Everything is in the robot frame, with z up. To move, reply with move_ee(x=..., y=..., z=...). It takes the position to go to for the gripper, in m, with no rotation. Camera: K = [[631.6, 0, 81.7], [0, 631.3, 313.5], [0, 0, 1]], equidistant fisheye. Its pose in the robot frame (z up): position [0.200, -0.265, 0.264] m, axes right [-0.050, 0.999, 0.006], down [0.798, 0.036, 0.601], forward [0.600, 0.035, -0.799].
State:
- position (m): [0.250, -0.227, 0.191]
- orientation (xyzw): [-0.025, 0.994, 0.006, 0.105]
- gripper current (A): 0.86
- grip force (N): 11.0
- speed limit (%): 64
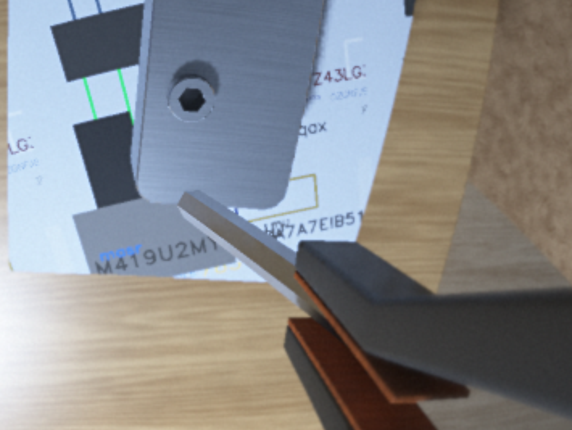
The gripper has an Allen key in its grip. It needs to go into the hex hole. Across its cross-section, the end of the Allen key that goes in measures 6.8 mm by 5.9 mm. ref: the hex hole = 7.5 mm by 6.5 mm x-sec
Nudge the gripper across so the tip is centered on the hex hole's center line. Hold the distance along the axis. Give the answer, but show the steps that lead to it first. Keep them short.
Now at [0.250, -0.227, 0.191]
Move by [-0.011, 0.005, 0.000]
x: 0.250 - 0.011 = 0.239
y: -0.227 + 0.005 = -0.222
z: 0.191 + 0.000 = 0.191
Final answer: move_ee(x=0.239, y=-0.222, z=0.191)
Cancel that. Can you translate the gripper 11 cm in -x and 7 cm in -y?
move_ee(x=0.140, y=-0.297, z=0.191)
